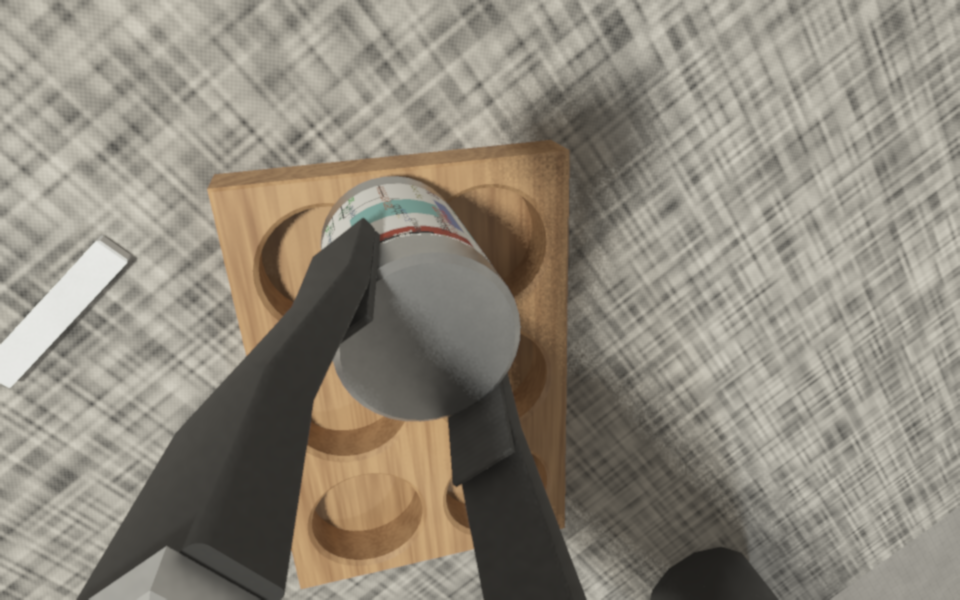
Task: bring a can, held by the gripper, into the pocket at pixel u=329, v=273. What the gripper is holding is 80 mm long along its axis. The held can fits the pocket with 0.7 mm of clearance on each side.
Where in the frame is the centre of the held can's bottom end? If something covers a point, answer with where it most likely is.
(390, 242)

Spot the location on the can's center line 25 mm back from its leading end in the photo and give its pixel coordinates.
(400, 267)

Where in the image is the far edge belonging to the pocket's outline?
(344, 330)

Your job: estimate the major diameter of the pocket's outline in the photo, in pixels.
137 px

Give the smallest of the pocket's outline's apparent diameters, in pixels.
124 px

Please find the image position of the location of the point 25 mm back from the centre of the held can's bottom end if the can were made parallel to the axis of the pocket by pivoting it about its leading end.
(400, 266)

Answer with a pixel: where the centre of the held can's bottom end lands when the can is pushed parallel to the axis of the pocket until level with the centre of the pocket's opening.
(386, 231)

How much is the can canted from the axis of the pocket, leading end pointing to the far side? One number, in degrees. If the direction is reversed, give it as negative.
-0.7

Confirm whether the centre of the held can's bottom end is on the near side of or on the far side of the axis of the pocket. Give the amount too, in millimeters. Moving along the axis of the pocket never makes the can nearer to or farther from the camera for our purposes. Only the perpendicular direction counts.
Near side, 11.9 mm

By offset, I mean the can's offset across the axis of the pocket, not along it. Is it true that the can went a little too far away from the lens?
No

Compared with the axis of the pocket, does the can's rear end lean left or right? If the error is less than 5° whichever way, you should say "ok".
ok

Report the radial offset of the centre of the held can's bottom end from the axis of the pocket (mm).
28.0 mm
